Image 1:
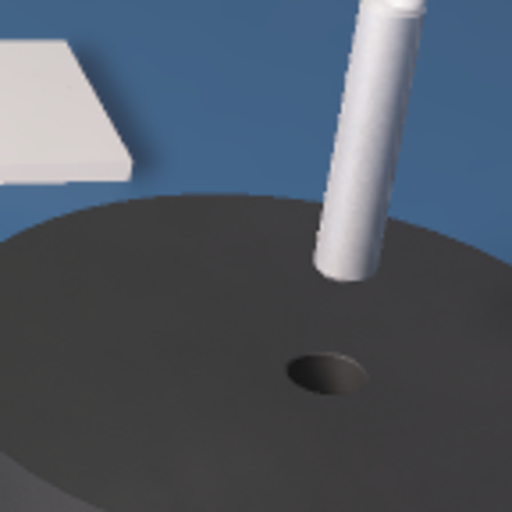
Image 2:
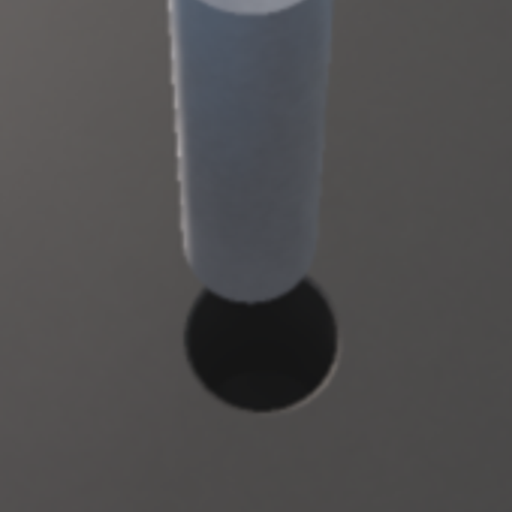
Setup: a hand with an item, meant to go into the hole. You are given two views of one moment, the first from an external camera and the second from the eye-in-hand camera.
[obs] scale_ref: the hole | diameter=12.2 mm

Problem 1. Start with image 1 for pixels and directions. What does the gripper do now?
Shift the item 1.1 mm away from the viewer. Then slide it straight in.

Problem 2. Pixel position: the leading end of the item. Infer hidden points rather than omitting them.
(344, 270)

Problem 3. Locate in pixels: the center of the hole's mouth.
(326, 373)

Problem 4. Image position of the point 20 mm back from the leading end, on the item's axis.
(366, 153)

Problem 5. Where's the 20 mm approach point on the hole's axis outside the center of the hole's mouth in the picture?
(347, 258)

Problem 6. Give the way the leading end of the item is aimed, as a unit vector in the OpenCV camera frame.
[-0.20, 0.94, 0.27]

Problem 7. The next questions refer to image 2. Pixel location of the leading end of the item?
(250, 243)

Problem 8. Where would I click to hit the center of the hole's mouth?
(263, 337)

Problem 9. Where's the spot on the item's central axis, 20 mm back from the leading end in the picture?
(250, 126)

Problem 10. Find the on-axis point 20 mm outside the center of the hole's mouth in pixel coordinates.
(264, 240)

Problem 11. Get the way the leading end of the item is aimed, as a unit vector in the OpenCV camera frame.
[-0.02, 0.55, 0.83]

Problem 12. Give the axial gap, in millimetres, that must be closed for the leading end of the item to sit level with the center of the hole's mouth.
18.6 mm

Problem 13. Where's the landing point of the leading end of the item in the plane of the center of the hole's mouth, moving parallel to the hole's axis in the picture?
(250, 333)

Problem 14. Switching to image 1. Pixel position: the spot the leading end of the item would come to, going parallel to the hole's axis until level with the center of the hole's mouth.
(325, 376)

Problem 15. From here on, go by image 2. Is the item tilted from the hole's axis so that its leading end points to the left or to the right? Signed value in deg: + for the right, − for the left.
0
